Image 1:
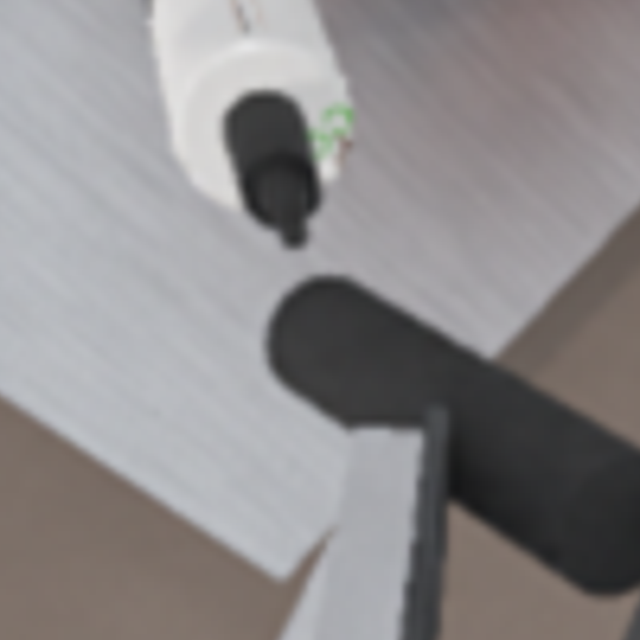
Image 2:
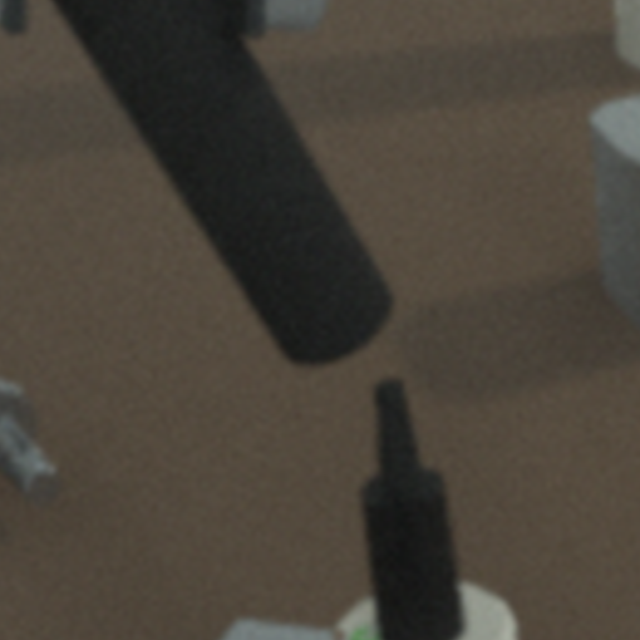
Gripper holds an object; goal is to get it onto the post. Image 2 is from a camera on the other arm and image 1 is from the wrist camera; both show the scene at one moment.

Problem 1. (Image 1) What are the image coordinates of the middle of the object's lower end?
(320, 335)

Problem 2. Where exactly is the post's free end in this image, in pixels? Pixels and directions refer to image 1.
(294, 236)

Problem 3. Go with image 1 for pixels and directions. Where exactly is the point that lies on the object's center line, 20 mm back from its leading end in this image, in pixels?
(453, 419)

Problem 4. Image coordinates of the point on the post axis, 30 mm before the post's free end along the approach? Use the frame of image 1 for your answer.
(345, 416)

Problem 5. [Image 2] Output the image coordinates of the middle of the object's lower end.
(338, 324)

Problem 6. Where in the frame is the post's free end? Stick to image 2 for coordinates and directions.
(388, 385)

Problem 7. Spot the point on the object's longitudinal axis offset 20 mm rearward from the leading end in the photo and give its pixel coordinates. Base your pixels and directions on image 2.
(218, 130)

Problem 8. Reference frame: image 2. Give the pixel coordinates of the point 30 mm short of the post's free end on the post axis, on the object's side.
(338, 10)

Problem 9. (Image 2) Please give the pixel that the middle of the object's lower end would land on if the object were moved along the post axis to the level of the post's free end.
(342, 355)

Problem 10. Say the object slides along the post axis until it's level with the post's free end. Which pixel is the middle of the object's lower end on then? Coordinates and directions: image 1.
(316, 319)

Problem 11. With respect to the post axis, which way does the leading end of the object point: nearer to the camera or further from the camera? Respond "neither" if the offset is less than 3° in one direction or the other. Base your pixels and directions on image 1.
neither

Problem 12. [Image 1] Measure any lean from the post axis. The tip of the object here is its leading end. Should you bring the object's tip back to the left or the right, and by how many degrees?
The right, 22°

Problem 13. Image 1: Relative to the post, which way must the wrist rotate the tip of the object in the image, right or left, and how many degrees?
Right, 22 degrees

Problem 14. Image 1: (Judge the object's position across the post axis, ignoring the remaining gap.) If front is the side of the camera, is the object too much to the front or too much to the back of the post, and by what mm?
Too much to the back, 7.2 mm.

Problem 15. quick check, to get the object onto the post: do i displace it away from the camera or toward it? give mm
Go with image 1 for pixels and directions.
toward the camera, 7.2 mm

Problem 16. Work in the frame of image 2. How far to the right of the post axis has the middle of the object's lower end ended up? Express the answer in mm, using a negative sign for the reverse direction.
-3.3

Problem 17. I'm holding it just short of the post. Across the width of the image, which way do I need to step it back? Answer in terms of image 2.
To the right.
